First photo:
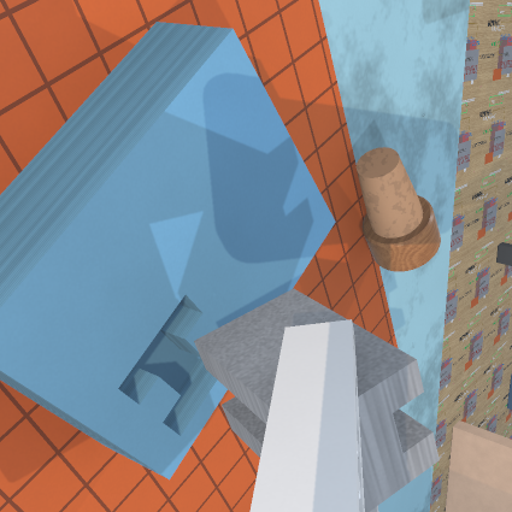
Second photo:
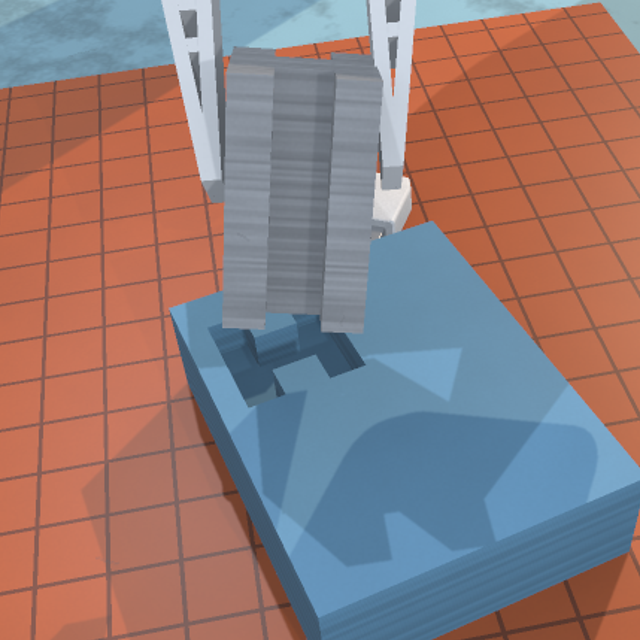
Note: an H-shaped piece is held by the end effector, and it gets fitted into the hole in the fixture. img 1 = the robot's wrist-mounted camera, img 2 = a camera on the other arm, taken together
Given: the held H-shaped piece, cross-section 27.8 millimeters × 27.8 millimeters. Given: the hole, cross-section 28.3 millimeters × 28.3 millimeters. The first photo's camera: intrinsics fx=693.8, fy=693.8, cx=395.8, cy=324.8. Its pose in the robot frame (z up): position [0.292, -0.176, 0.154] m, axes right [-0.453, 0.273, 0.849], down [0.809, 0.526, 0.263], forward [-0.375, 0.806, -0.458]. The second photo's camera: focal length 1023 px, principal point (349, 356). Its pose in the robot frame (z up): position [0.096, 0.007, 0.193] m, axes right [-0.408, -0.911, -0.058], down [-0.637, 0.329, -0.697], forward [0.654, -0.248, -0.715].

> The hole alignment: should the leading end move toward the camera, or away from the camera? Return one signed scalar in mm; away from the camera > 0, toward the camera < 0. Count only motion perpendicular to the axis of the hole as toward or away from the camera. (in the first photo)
-2.2

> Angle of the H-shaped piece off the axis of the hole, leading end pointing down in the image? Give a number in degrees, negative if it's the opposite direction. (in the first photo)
-11

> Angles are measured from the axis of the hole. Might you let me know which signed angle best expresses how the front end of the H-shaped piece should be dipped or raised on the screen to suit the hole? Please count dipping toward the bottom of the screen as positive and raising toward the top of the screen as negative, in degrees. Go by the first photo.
+11°

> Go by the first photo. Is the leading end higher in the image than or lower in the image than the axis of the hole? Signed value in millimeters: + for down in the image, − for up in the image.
-9.3

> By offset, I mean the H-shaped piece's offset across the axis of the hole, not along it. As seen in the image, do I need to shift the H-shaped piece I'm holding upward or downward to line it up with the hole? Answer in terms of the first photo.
downward

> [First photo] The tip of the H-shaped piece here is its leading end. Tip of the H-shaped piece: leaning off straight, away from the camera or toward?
Away

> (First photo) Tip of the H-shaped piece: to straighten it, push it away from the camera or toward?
Toward

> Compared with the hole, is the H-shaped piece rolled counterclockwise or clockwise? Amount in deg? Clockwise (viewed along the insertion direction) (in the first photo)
Clockwise, 21 deg

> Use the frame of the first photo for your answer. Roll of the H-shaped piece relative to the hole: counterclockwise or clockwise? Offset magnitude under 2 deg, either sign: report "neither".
Clockwise
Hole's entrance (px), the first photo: (182, 367)
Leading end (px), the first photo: (262, 359)
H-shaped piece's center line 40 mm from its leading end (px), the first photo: (350, 428)
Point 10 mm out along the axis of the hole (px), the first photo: (210, 378)
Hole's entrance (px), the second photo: (284, 346)
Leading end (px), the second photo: (292, 303)
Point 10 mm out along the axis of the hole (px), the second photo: (280, 314)
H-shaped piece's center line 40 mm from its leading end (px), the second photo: (301, 112)
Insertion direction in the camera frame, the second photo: [0.06, 0.70, 0.71]
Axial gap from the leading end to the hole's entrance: 21.1 mm
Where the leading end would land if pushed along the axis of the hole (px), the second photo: (301, 372)
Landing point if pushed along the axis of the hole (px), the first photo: (202, 337)
